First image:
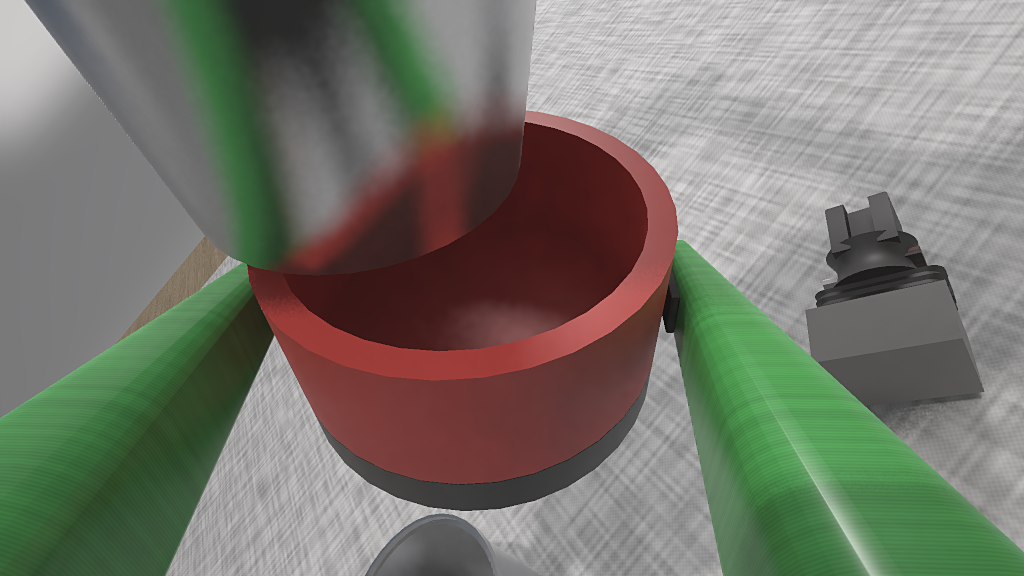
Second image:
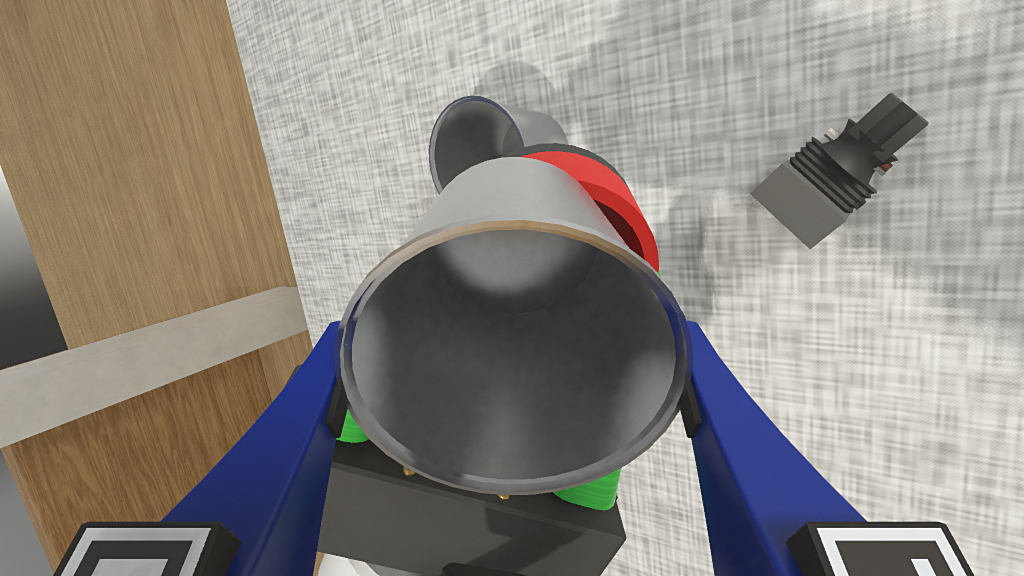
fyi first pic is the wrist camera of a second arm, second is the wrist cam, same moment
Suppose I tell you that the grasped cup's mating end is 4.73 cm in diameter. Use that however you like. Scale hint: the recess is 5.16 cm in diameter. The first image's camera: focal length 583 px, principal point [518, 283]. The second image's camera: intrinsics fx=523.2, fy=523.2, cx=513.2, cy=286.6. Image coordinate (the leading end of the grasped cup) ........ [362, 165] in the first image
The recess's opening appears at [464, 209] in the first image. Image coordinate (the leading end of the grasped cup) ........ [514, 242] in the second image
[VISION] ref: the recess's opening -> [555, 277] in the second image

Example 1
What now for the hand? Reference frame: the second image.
Shift the grasped cup 11 mm to the right and 14 mm away from the viewer. Then slide it straight in.
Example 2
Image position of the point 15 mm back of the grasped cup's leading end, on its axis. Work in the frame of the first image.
[335, 68]
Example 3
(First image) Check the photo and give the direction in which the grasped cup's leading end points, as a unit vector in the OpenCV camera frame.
[0.04, 0.71, 0.70]
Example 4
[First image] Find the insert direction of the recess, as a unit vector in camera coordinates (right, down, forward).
[0.04, 0.71, 0.70]
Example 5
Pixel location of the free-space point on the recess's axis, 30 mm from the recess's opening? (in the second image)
[563, 341]
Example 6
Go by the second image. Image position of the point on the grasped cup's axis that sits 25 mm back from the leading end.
[514, 291]
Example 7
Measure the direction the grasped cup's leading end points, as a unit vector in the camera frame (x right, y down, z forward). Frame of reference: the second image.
[0.00, -0.53, 0.85]
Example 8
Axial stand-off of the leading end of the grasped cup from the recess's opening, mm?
3 mm
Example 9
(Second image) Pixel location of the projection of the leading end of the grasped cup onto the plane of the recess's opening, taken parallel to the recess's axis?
[514, 237]
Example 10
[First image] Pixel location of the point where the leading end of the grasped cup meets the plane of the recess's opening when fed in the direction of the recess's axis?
[366, 180]
